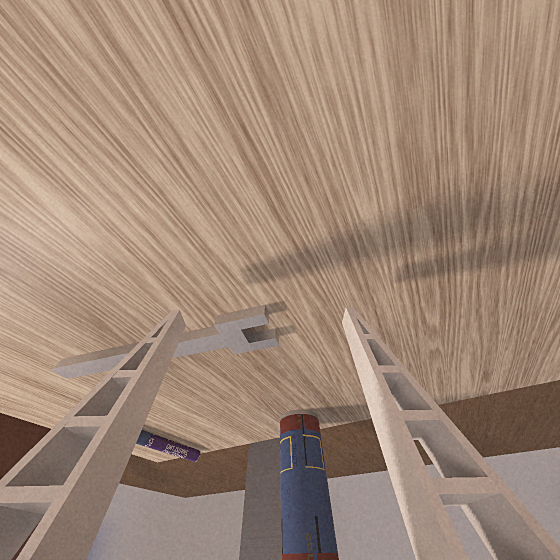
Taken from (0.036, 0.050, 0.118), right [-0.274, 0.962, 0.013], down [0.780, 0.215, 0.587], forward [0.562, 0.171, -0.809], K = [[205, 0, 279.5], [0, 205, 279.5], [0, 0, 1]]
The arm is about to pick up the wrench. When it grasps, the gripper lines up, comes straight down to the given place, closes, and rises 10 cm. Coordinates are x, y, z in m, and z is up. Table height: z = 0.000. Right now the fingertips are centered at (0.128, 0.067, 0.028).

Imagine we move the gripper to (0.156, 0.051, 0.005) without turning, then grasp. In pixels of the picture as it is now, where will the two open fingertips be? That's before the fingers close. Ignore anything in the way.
(171, 317) and (300, 315)

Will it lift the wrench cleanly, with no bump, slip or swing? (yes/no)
yes

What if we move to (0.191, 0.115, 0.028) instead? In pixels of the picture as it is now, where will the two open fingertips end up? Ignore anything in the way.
(242, 379) and (362, 377)

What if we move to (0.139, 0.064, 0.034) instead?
(173, 335) and (334, 333)

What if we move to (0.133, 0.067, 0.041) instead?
(174, 341) and (345, 338)

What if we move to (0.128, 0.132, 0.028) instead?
(283, 335) and (431, 333)

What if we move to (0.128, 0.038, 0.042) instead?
(116, 327) and (301, 324)

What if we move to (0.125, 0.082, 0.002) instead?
(217, 293) and (354, 291)

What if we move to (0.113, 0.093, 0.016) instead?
(230, 296) and (385, 293)
